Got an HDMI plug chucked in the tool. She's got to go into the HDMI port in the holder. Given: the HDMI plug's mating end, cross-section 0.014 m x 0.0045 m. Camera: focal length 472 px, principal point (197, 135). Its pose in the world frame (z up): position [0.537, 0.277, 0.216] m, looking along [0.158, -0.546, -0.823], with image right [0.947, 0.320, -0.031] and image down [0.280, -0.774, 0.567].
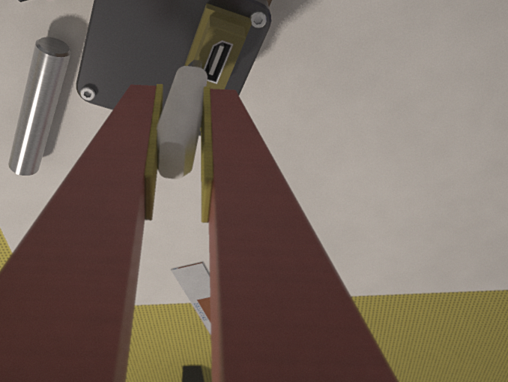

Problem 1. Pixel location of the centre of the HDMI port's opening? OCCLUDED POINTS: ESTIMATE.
(216, 61)

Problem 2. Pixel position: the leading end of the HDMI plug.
(193, 79)

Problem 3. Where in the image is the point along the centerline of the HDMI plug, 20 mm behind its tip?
(186, 105)

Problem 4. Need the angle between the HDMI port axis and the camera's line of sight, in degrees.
26

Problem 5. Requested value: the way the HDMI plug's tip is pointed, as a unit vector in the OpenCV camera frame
[0.10, -0.51, 0.86]

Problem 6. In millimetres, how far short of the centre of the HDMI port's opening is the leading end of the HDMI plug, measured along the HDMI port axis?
5 mm

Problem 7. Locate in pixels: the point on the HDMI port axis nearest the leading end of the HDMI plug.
(216, 67)

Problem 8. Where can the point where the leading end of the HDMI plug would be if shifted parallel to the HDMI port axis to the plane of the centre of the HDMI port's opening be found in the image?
(194, 72)

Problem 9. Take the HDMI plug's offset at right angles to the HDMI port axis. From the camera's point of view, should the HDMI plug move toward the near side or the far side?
Toward the near side.

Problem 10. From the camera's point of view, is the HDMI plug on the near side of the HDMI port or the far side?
The far side.

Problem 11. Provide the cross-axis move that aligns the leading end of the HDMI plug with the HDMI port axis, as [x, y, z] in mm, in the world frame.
[5.7, 6.4, 0.0]

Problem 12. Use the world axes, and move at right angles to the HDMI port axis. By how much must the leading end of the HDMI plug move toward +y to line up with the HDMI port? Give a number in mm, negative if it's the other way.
6

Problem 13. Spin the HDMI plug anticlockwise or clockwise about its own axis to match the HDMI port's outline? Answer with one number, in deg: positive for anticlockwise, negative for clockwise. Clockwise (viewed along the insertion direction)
-15

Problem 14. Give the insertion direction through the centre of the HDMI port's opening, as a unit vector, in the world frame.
[0.00, 0.00, -1.00]

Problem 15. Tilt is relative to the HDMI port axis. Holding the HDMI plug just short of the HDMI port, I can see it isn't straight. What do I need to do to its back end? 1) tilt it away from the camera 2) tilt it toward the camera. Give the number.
1

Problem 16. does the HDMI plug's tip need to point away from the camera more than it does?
no

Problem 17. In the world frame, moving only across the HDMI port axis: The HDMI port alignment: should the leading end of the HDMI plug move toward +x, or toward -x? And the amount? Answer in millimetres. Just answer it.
6 mm +x

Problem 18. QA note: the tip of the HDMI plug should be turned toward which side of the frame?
Left

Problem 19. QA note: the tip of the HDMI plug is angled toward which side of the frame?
Right
